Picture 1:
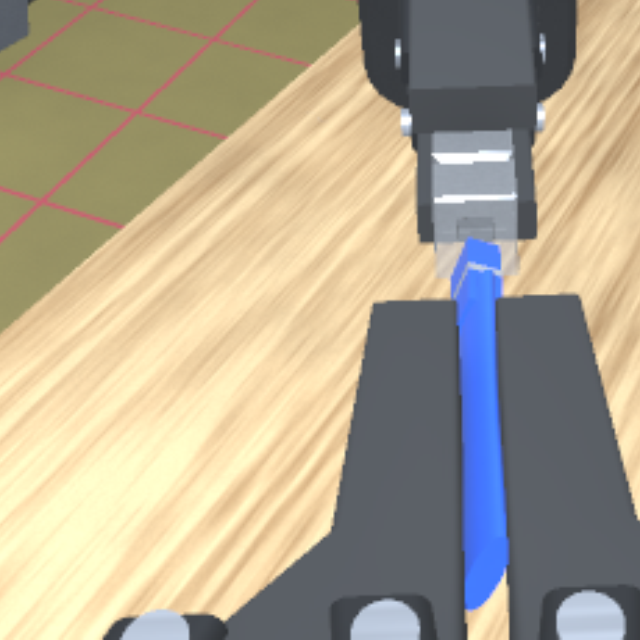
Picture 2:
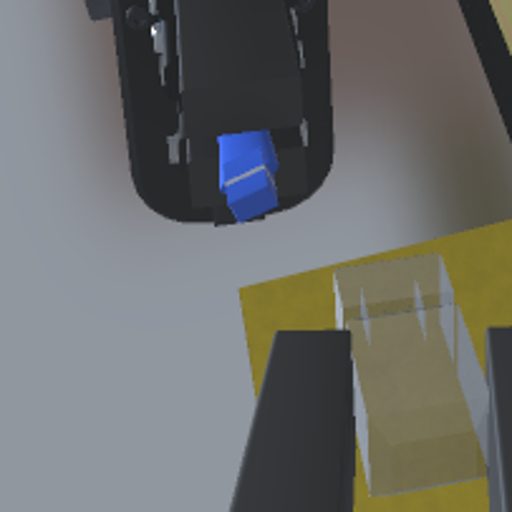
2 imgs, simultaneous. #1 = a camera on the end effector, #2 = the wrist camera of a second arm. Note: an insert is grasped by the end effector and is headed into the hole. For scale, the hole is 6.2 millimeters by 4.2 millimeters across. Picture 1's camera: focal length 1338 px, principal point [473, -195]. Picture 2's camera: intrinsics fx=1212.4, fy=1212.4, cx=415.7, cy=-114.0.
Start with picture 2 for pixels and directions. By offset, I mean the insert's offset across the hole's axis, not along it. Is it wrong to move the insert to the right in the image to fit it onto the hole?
No

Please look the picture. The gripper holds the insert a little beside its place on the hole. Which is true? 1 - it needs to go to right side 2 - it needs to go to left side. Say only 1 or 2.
1

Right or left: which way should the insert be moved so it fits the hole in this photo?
right

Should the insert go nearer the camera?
No
